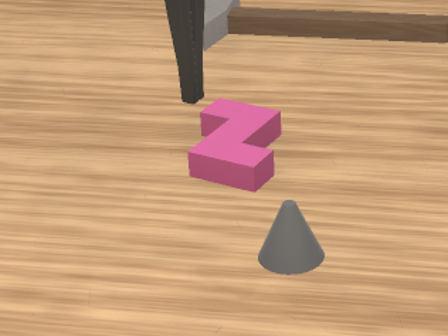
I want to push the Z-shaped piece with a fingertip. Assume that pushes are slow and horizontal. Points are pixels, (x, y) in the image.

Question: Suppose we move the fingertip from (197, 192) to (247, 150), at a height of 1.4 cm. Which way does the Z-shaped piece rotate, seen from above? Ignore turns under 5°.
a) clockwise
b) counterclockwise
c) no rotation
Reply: b
